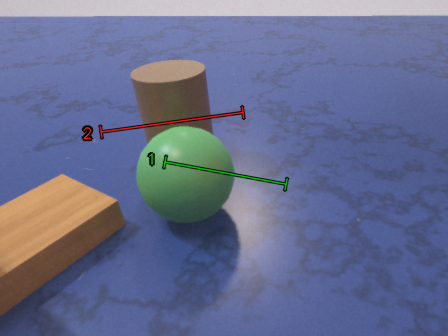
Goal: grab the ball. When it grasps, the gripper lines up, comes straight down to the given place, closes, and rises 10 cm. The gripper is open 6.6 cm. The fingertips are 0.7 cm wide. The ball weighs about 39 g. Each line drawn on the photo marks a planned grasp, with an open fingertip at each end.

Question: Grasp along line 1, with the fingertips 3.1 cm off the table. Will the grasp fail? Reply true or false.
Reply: true
